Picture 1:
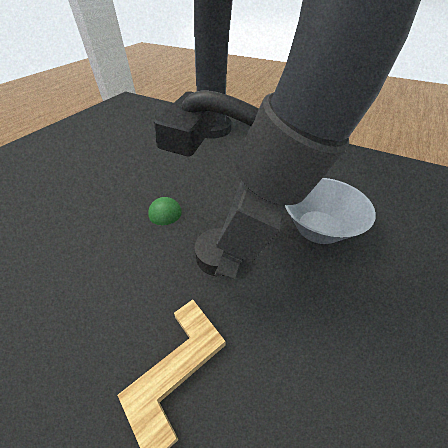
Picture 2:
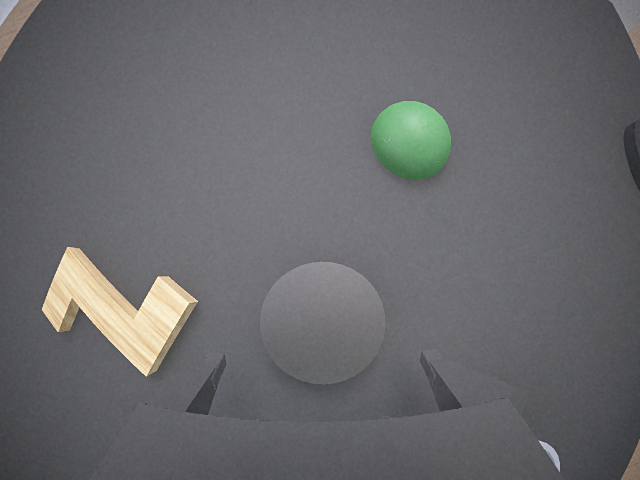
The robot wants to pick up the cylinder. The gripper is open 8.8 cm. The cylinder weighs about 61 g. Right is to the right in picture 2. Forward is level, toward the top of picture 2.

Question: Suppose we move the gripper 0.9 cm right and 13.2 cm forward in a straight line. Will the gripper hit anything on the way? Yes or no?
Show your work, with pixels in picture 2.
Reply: Path of the gripper's tip: (323, 361) to (340, 87)
Height above the table: 3.8 cm to 3.8 cm
Nothing is in the way.
Answer: No
